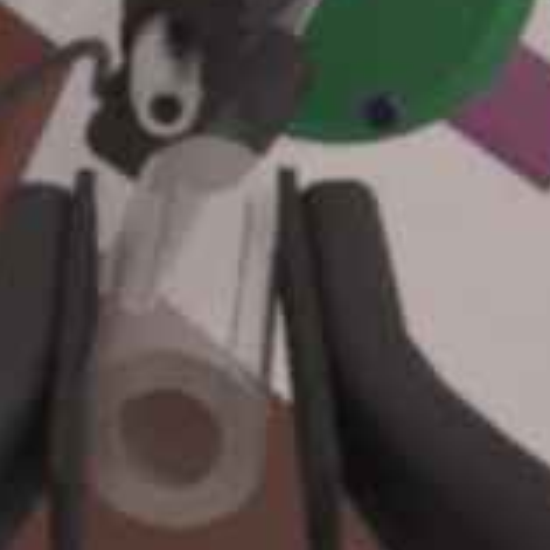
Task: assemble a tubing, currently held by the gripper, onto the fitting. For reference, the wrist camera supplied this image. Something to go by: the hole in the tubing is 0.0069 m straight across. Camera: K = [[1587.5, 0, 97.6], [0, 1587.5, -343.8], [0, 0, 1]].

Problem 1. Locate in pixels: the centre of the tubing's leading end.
x=209, y=206

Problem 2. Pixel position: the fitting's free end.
x=165, y=109

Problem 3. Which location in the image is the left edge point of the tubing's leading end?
x=134, y=202

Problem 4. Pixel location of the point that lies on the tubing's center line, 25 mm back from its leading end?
x=175, y=396

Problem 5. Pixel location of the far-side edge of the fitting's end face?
x=166, y=135

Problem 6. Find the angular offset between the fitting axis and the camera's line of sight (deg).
25 deg

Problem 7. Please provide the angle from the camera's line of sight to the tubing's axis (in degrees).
29 deg

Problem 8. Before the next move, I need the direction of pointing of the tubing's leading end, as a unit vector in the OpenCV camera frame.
[0.16, -0.16, 0.97]

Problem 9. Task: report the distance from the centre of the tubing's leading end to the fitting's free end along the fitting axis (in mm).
15.1 mm

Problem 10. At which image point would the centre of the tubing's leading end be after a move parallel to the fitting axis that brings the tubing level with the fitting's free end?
x=204, y=122

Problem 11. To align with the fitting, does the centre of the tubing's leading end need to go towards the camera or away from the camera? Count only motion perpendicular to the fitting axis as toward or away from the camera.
towards

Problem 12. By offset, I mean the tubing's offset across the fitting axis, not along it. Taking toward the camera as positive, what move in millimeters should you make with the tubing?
1.3 mm

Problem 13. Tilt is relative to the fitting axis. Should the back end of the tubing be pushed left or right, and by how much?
Right, 7°

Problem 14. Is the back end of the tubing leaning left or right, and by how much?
Left, 7°
